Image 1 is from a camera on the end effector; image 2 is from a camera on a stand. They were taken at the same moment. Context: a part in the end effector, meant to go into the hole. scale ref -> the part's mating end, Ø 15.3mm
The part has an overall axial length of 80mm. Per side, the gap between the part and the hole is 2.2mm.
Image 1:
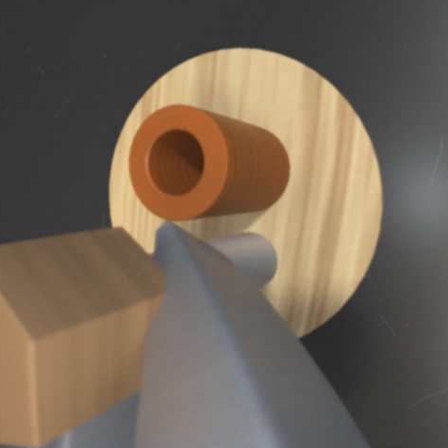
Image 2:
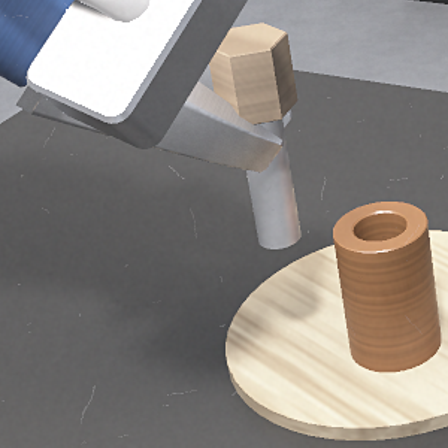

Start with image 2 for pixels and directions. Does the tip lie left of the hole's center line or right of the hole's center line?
Left
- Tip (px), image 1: (251, 260)
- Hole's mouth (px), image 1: (173, 162)
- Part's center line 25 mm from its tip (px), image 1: (203, 277)
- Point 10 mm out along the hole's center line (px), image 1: (152, 161)
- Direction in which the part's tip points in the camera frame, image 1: [0.61, -0.21, 0.77]
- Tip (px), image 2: (279, 237)
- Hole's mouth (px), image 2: (380, 225)
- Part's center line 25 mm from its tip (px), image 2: (270, 177)
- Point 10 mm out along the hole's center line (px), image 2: (377, 202)
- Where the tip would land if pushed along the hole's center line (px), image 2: (279, 237)
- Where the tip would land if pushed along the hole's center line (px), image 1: (251, 260)
